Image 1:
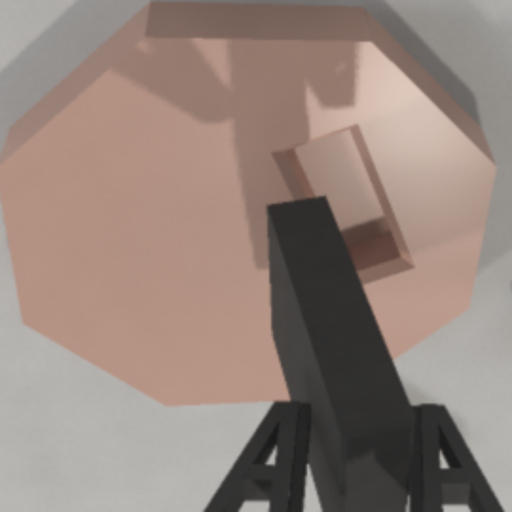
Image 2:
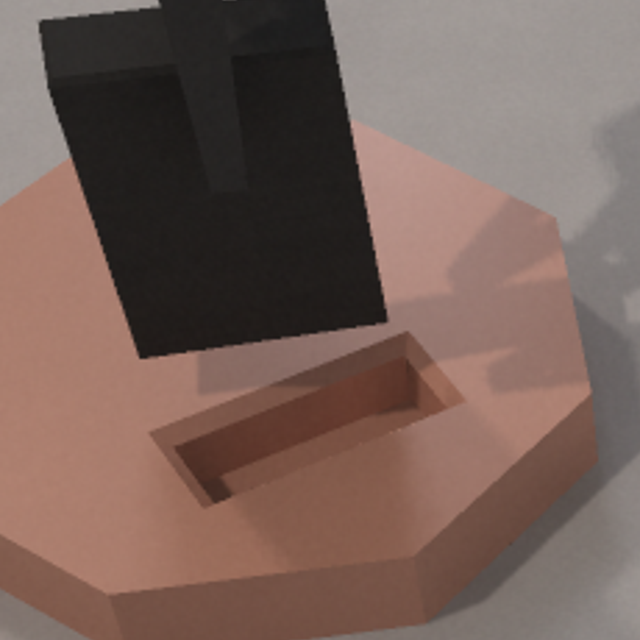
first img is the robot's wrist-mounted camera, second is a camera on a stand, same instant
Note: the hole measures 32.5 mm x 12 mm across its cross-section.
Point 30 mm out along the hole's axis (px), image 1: (366, 332)
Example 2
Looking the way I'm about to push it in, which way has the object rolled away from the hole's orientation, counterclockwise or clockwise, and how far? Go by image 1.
Clockwise, 19°.
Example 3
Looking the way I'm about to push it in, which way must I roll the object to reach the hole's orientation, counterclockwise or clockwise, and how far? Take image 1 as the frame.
Counterclockwise, 19°.
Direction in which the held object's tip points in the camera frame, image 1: [-0.31, -0.57, 0.76]
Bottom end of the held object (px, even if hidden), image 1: (296, 265)
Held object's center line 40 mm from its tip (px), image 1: (358, 448)
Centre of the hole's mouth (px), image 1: (347, 213)
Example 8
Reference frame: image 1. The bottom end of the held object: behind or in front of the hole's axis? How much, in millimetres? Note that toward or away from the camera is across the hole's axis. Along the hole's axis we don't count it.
Behind, 2.4 mm
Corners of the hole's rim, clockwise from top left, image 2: (169, 435), (402, 344), (446, 397), (211, 493)
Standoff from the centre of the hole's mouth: 9.4 mm
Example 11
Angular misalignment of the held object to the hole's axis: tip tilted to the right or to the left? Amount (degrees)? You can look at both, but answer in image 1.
Left, 9°
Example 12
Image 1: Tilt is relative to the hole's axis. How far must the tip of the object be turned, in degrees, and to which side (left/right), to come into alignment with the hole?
9 degrees, right
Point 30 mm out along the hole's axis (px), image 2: (269, 234)
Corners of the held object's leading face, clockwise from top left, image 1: (270, 204), (320, 196), (320, 318), (274, 327)
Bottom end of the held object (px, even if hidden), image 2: (260, 313)
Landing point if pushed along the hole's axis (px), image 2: (273, 368)
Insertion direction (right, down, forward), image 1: [-0.15, -0.57, 0.81]
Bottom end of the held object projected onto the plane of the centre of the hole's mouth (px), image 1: (293, 230)
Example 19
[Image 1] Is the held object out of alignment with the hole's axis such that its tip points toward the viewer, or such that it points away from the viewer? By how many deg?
Toward, 2°
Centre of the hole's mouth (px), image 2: (309, 416)
